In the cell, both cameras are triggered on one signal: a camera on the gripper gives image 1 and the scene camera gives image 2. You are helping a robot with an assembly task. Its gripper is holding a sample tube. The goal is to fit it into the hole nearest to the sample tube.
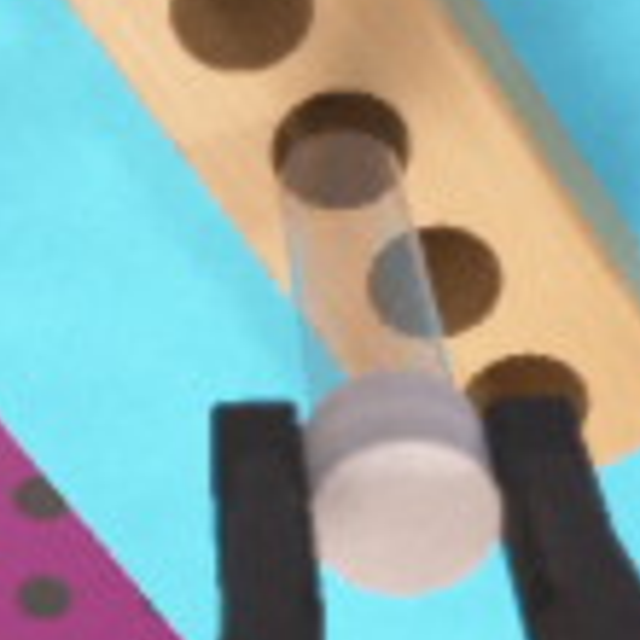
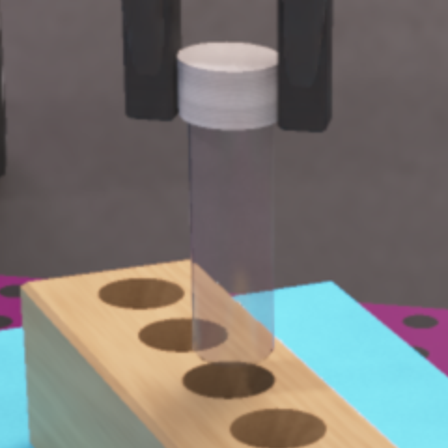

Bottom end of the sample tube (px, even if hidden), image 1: (338, 179)
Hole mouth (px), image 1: (341, 150)
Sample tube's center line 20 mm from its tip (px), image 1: (362, 299)
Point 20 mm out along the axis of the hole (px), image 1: (363, 266)
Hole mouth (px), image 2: (228, 379)
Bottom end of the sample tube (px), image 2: (233, 352)
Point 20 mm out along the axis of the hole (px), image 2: (227, 263)
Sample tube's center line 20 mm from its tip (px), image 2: (232, 234)
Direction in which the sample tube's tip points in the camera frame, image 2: [-0.09, 0.90, 0.43]
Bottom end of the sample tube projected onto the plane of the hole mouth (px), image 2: (233, 378)
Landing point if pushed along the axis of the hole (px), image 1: (334, 154)
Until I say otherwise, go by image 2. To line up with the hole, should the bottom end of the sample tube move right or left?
Left
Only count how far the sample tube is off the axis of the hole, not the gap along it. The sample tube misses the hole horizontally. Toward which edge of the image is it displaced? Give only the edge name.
right
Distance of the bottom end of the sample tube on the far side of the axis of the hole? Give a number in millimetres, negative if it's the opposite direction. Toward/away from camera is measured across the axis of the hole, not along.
0
